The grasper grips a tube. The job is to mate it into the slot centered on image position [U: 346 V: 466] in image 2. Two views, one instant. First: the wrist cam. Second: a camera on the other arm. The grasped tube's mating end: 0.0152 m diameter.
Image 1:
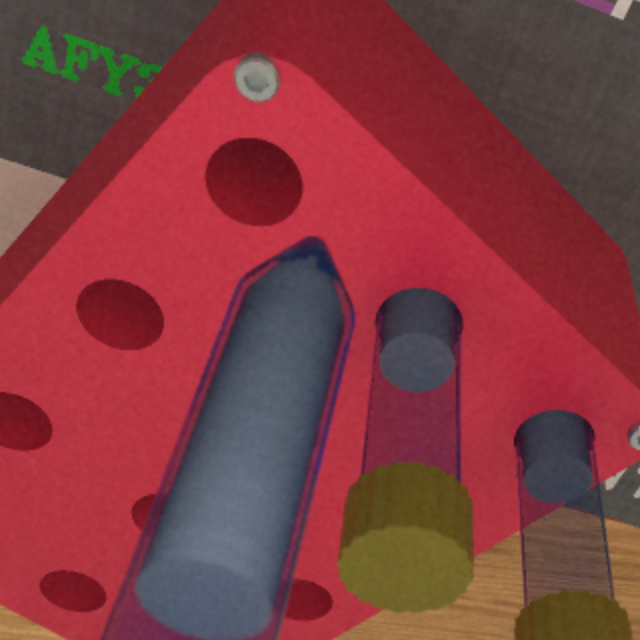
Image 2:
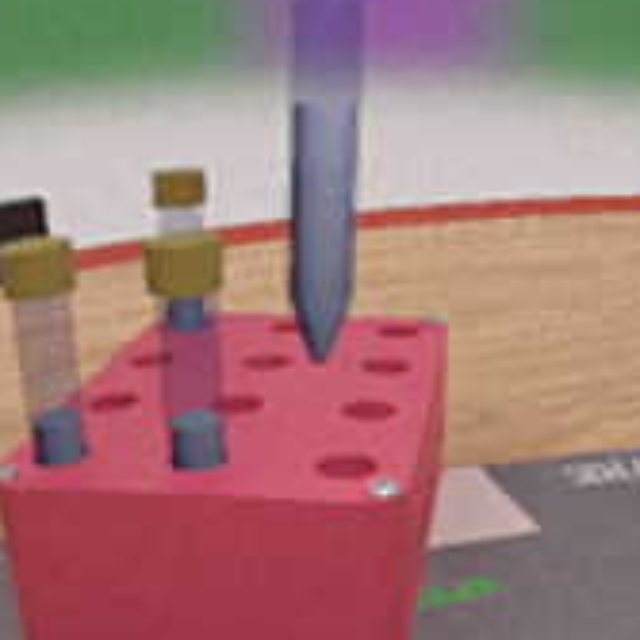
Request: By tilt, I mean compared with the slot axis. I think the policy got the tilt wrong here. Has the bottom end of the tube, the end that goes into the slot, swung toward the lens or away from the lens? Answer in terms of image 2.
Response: toward

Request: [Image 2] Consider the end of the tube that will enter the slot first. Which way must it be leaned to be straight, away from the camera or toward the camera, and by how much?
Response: Away from the camera, 5°

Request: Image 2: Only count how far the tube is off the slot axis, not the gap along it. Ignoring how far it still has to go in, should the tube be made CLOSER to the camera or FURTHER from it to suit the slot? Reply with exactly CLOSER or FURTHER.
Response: FURTHER

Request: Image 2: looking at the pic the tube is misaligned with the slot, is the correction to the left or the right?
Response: to the right

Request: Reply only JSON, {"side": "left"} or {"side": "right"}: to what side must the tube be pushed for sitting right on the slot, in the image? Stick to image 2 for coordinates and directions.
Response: {"side": "right"}

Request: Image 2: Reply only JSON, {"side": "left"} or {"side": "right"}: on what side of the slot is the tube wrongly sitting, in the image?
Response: {"side": "left"}

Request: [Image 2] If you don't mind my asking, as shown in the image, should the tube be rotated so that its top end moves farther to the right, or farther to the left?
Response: Its top end should move 2° farther to the left.

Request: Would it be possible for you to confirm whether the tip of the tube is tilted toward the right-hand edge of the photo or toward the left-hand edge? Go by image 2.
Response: It is tilted toward the left-hand edge.

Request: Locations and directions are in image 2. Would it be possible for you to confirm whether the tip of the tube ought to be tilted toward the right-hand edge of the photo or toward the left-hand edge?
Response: It ought to be tilted toward the right-hand edge.
